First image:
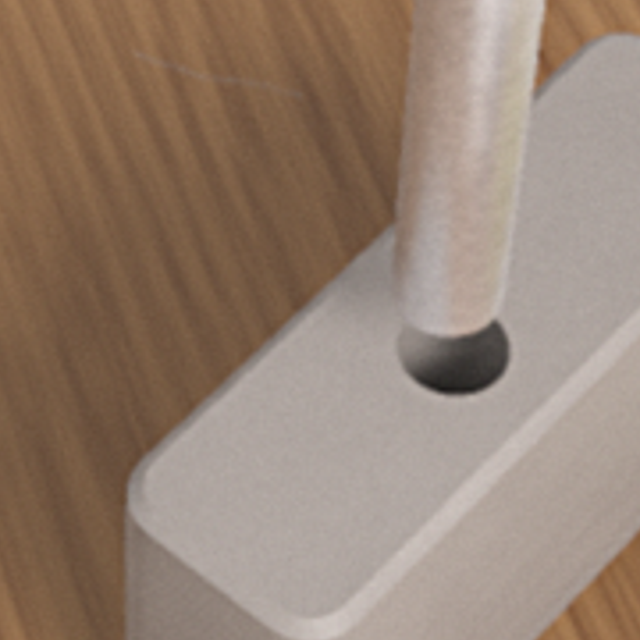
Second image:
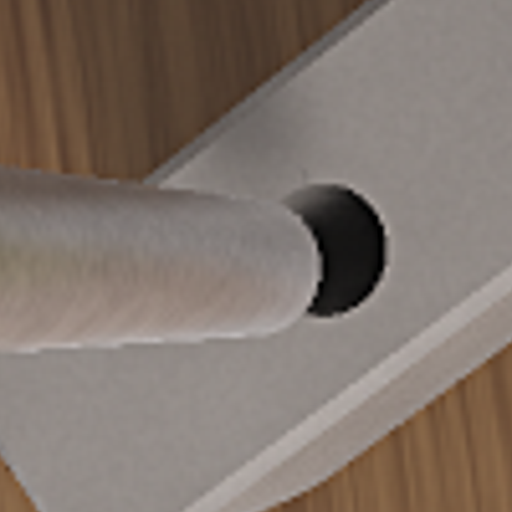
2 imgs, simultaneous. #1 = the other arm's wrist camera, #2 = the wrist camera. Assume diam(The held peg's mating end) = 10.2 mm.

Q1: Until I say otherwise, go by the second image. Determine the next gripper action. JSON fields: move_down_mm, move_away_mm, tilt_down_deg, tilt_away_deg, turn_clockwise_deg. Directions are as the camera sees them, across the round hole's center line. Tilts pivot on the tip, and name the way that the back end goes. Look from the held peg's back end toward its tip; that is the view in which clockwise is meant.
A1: {"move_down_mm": -1.0, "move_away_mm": -2.0, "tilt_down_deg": 2, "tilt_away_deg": -1, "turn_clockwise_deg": 0}
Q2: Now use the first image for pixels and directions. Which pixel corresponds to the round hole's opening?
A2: (453, 348)
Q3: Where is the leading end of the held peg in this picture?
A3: (446, 295)
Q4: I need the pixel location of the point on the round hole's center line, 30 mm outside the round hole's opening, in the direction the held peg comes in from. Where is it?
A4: (486, 150)
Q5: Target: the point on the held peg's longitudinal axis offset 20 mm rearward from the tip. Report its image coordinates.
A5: (462, 152)
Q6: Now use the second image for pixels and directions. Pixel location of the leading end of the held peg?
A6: (257, 267)
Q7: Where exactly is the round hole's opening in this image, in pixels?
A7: (322, 250)
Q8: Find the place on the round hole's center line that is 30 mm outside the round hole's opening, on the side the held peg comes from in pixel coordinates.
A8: (198, 258)
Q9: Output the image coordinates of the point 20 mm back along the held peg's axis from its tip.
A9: (161, 264)
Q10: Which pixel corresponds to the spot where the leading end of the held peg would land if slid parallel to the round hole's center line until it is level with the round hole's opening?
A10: (298, 263)
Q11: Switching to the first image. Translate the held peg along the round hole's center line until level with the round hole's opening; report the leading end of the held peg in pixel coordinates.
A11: (436, 361)
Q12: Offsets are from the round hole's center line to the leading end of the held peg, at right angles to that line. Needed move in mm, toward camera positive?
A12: -1.8 mm
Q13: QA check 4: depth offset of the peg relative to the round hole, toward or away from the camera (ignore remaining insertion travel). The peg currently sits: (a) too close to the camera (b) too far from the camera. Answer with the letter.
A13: a
